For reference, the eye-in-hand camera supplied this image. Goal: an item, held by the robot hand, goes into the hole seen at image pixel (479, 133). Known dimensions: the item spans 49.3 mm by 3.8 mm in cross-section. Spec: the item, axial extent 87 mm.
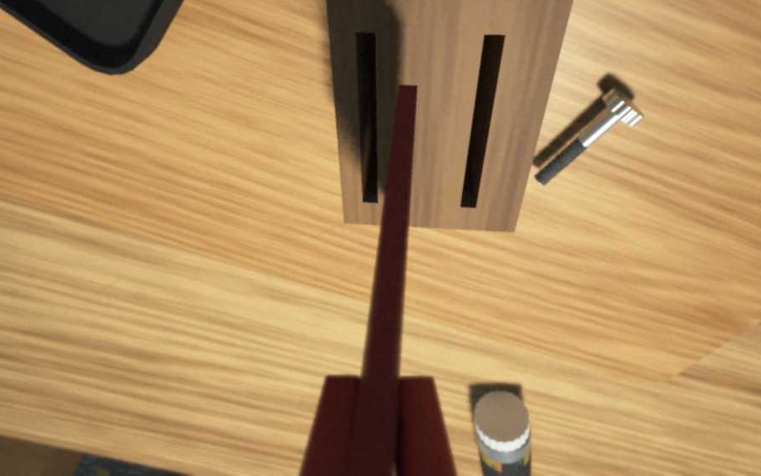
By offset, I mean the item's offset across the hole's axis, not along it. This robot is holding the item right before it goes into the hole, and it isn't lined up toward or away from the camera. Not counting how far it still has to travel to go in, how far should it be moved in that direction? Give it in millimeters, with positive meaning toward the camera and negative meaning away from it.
+2.0 mm
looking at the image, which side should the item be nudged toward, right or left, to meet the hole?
right
